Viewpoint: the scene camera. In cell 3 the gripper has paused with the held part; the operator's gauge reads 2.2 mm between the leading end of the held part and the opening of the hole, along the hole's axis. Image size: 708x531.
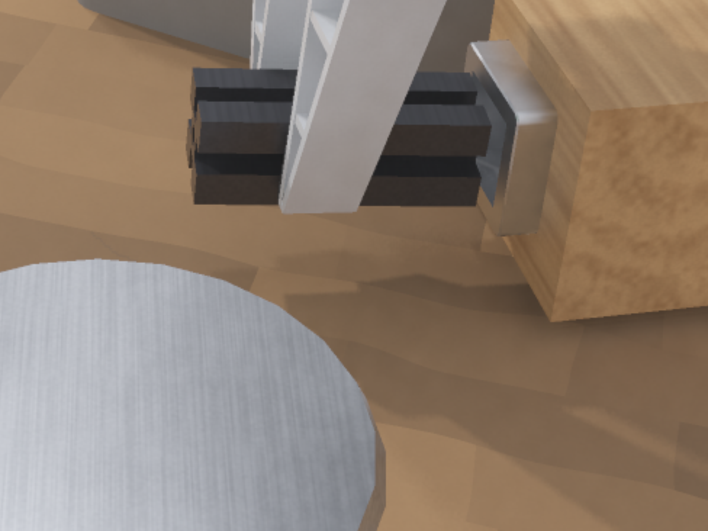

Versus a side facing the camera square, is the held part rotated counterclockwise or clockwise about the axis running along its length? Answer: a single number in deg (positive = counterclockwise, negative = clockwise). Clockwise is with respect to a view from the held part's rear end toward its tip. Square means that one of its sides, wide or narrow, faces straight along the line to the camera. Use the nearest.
-33.9
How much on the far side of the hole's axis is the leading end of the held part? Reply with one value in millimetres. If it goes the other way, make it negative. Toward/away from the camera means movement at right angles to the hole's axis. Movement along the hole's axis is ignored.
+0.1
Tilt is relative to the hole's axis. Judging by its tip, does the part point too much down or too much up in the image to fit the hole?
down
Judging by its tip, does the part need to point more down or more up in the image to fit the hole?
up
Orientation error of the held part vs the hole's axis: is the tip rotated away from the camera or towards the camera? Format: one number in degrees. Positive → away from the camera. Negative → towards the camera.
-3.9
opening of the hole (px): (482, 138)
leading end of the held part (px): (472, 139)
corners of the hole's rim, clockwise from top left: (472, 70), (506, 124), (493, 208), (460, 151)
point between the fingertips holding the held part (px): (300, 167)
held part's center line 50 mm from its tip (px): (233, 136)
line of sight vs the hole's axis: 70.1 deg
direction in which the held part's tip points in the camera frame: [0.99, 0.02, 0.12]
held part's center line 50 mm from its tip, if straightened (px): (236, 158)
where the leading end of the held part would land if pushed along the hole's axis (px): (482, 138)
